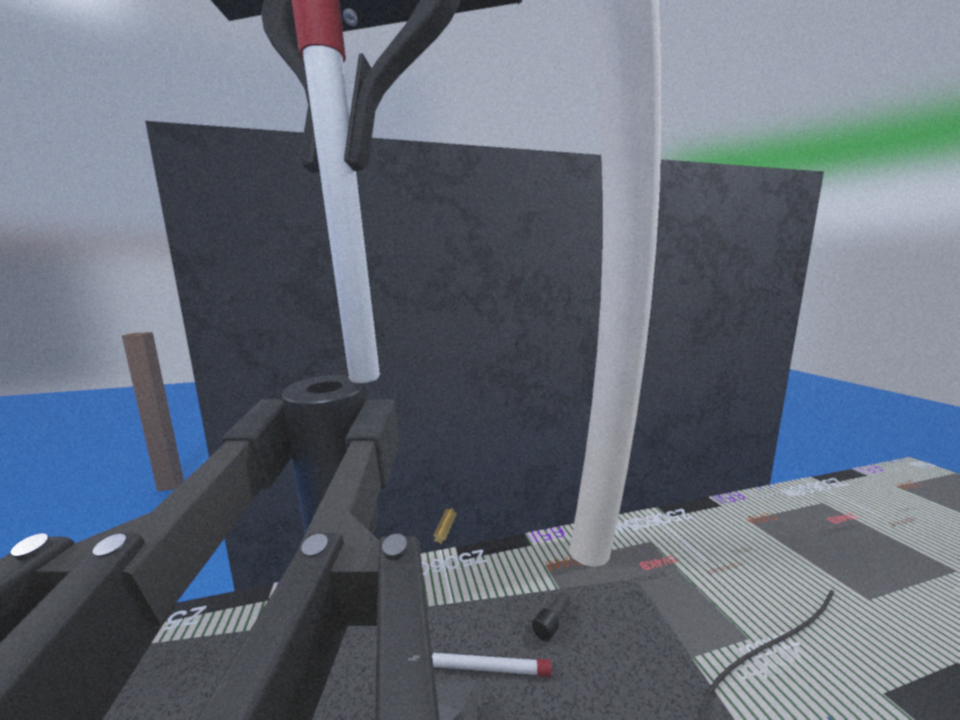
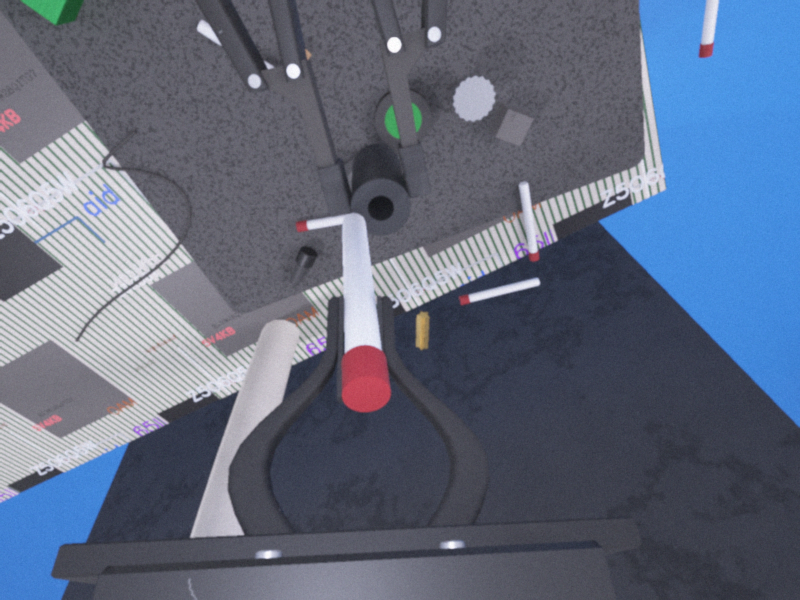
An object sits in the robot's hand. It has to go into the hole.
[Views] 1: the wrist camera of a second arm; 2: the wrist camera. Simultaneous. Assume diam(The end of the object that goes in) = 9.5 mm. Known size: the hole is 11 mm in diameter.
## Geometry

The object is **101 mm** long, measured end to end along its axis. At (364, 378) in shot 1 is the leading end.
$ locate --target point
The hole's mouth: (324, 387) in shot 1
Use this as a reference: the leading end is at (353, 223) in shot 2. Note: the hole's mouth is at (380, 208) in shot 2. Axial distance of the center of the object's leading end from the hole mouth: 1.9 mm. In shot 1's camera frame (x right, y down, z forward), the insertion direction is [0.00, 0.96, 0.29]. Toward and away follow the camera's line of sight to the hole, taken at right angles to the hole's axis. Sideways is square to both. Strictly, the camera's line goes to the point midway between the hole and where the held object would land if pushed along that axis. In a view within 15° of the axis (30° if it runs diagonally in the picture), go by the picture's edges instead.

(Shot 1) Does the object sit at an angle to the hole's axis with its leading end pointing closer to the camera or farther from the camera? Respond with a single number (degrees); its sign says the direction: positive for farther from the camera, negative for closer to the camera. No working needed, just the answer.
-1.3

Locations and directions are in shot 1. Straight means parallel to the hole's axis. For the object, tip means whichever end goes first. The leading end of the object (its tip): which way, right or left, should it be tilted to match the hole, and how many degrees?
Left, 1.7°

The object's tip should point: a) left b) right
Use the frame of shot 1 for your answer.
a
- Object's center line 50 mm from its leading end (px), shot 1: (343, 216)
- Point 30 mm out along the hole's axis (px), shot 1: (312, 293)
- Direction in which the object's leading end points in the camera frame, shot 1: [0.04, 0.96, 0.28]
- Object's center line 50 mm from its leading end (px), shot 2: (358, 283)
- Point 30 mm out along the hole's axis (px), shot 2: (384, 239)
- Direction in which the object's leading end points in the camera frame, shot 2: [-0.11, -0.54, 0.83]
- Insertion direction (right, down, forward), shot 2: [-0.08, -0.54, 0.84]
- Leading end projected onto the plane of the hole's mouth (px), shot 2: (353, 221)
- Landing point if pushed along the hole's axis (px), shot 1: (365, 384)

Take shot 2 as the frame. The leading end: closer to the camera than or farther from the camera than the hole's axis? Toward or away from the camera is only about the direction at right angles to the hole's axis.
Farther

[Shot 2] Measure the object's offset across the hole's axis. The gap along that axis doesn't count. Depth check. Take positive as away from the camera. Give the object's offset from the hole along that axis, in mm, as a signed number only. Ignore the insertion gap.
+5
